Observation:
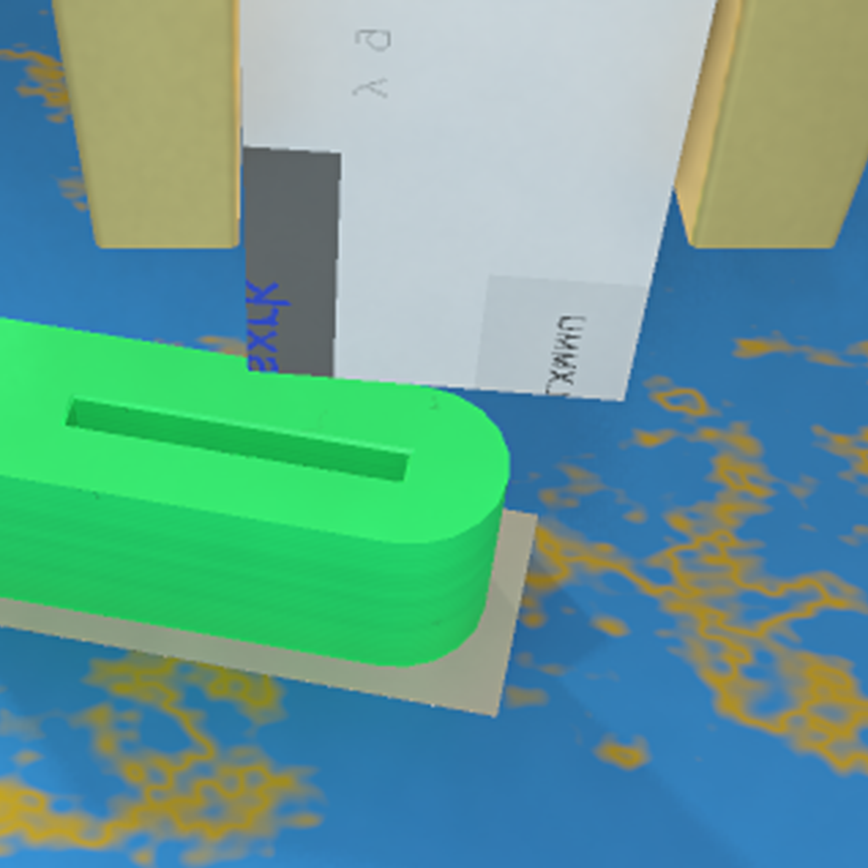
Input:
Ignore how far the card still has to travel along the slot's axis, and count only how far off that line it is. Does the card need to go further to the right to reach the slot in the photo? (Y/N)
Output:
N

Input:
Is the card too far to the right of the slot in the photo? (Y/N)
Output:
Y

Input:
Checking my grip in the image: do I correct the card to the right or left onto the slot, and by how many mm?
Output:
Left, 13 mm

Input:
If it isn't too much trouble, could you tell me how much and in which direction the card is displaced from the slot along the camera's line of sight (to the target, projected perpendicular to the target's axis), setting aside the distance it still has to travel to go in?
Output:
4 mm toward the camera

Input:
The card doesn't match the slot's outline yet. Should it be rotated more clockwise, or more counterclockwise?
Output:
It should be rotated more clockwise.

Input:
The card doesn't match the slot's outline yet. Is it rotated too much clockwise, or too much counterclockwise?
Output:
It's rotated too much counterclockwise.

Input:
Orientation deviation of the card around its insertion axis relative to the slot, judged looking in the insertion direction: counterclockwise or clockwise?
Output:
counterclockwise

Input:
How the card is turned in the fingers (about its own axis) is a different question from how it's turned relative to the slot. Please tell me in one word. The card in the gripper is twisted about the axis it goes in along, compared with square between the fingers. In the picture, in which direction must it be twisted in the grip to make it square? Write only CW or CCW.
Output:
CCW
